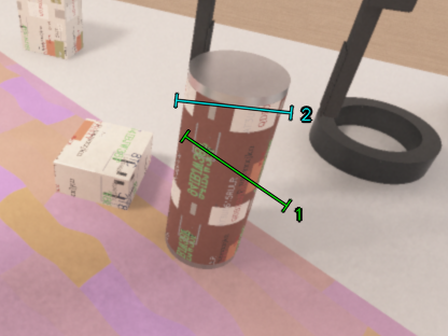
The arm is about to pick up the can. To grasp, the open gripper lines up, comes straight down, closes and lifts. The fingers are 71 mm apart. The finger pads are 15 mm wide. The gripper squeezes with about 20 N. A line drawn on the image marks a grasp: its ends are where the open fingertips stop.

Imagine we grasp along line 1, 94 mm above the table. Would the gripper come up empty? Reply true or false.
true
